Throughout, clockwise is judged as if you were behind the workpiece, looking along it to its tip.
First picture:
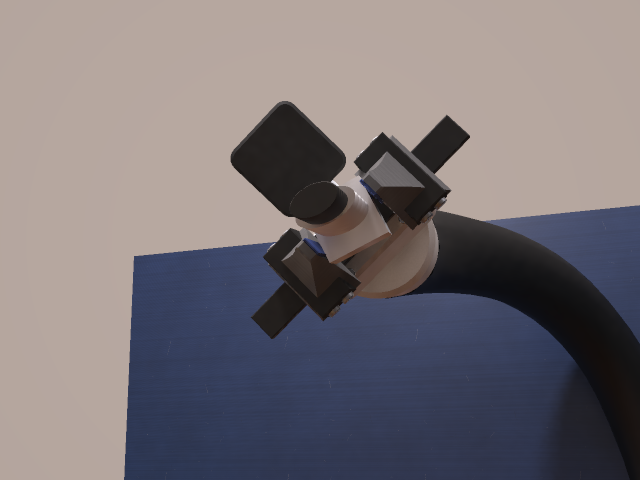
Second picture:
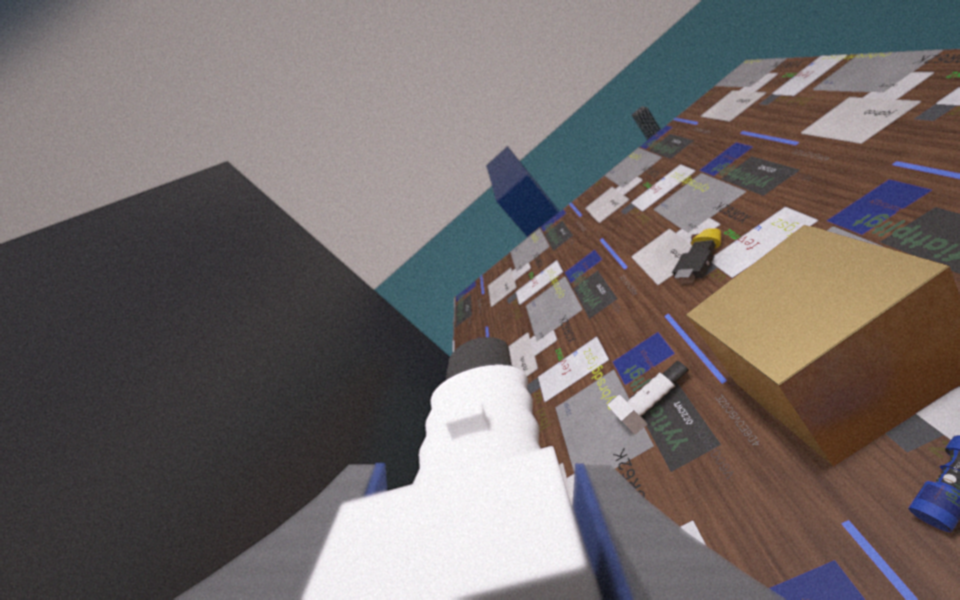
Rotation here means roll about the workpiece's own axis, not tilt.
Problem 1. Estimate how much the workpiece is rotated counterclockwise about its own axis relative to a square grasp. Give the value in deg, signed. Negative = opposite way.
18

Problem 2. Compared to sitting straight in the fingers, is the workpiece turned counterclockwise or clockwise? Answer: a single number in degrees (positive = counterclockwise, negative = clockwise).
18

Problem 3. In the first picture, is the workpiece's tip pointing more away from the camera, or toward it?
Toward
